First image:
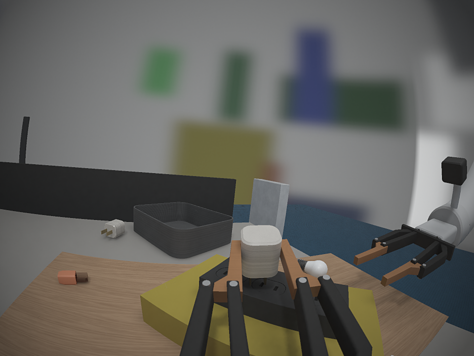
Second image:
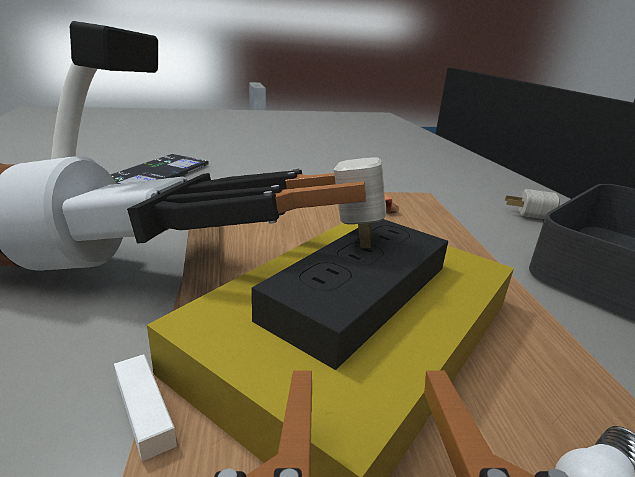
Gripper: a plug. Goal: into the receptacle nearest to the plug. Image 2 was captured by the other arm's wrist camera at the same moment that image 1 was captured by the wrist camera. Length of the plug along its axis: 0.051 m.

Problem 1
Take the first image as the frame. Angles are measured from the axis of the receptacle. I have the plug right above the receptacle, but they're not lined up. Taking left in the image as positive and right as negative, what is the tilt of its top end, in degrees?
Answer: 3°

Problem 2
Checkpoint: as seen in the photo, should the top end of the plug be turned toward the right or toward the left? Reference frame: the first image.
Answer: right

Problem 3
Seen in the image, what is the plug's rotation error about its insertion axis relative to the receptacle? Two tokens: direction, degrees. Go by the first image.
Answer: anticlockwise 28

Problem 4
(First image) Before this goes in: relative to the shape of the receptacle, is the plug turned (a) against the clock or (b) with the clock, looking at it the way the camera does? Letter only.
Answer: a

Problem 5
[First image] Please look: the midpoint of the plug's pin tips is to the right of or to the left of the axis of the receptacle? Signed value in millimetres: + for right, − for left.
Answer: -10.2

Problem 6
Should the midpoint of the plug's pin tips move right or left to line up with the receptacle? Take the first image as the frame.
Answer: right

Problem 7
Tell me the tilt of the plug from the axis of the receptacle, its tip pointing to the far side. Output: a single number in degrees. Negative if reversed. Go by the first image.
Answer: 14

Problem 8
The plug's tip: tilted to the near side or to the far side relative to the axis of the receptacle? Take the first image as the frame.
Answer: far side
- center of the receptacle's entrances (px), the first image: (268, 286)
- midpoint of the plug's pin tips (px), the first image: (257, 282)
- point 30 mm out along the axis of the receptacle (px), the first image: (274, 255)
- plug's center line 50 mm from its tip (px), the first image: (260, 234)
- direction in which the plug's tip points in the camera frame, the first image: [0.00, 0.96, 0.28]
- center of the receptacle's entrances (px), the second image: (360, 253)
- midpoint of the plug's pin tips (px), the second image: (366, 244)
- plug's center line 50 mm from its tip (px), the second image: (357, 163)
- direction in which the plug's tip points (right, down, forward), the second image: [0.14, 0.94, 0.31]
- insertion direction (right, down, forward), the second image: [-0.06, 0.89, 0.44]
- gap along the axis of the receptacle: 1.5 mm
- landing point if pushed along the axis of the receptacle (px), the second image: (366, 246)
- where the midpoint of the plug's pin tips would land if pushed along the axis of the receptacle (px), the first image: (257, 284)

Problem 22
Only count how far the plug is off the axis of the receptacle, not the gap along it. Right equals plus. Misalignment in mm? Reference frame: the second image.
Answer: 3.0 mm

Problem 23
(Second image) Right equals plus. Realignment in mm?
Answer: -3.0 mm
